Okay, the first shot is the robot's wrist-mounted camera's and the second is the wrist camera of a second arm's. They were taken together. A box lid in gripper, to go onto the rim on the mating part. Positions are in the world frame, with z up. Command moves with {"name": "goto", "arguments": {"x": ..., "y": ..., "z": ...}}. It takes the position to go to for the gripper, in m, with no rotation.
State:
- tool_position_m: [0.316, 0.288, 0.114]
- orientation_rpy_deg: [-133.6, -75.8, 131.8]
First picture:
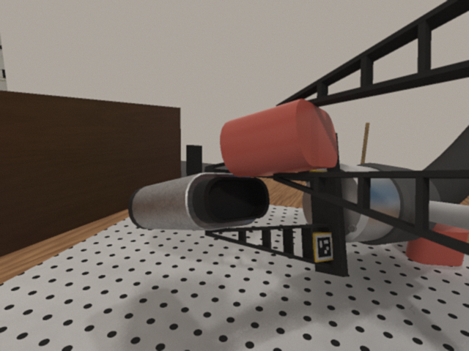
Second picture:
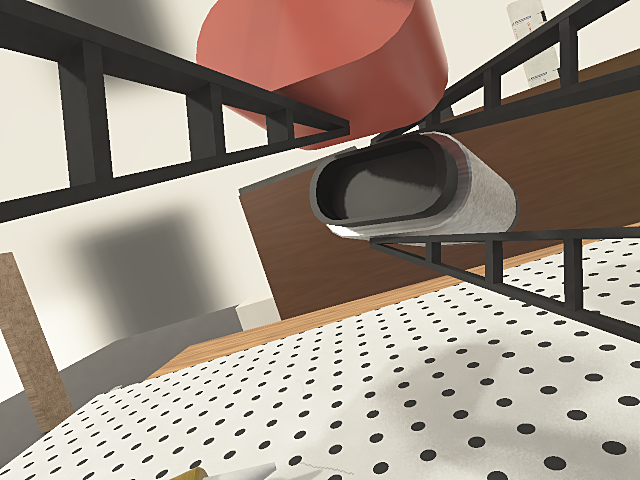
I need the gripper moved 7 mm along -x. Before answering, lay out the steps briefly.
Now at [0.316, 0.288, 0.114]
Move by [-0.007, 0.000, 0.000]
x: 0.316 - 0.007 = 0.309
y: 0.288 + 0.000 = 0.288
z: 0.114 + 0.000 = 0.114
So: {"name": "goto", "arguments": {"x": 0.309, "y": 0.288, "z": 0.114}}
